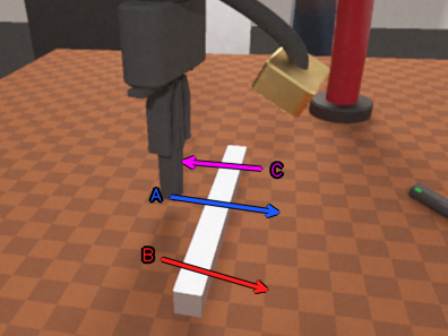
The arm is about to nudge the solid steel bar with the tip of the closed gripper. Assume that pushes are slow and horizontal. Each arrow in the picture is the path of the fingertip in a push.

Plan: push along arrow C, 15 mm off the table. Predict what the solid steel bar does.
It slides, and turns counterclockwise by about 25° (seen from above).
